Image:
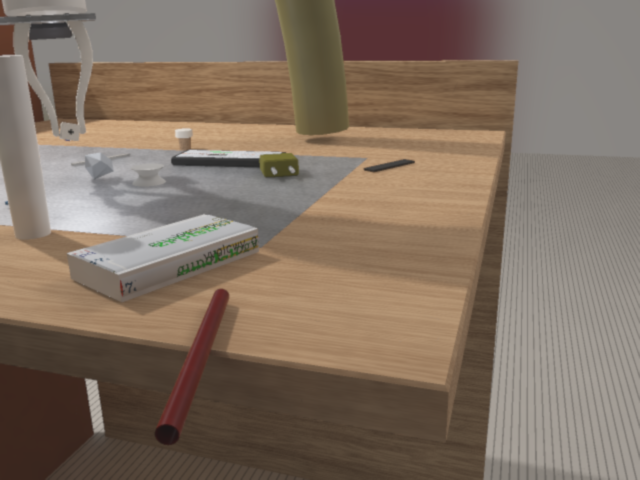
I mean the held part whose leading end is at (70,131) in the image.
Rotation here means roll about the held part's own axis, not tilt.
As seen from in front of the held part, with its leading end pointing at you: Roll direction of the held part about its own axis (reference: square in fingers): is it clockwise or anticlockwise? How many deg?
Clockwise, 15°
